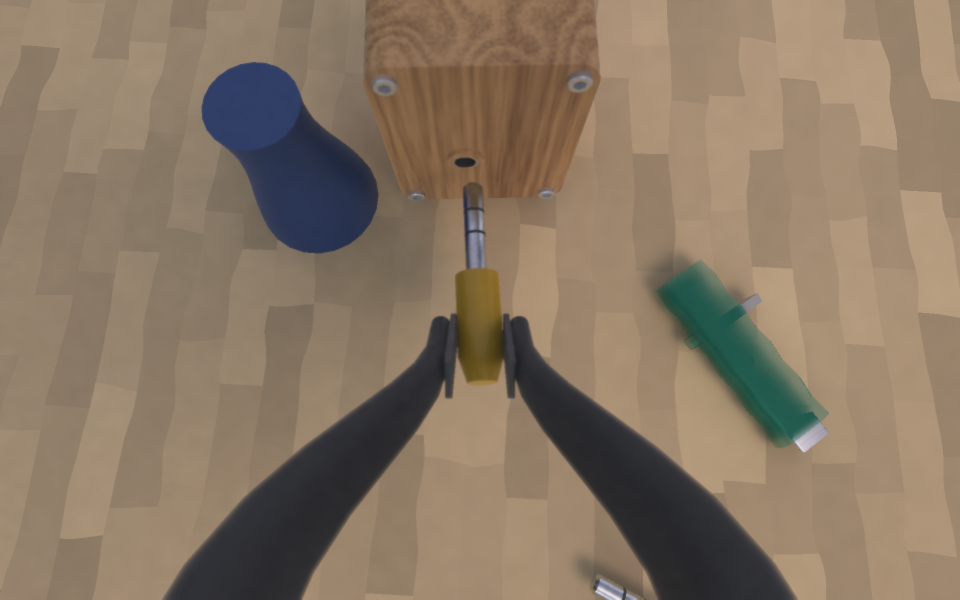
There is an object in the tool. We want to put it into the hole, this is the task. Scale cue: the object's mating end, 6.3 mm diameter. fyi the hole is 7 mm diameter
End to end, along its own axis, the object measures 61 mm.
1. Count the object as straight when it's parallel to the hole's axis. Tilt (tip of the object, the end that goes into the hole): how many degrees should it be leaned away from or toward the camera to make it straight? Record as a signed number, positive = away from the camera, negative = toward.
-6°
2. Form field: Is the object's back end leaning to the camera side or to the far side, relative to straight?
The back end leans 6° to the camera side.
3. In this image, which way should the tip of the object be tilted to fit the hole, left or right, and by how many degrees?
Right, 2 degrees
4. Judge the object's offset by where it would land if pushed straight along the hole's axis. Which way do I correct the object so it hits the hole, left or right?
left
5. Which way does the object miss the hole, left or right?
right
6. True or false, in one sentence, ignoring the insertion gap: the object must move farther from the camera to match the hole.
True, it must move farther from the camera.
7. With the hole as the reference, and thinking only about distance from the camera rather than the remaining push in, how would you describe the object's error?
Closer to the camera than the target
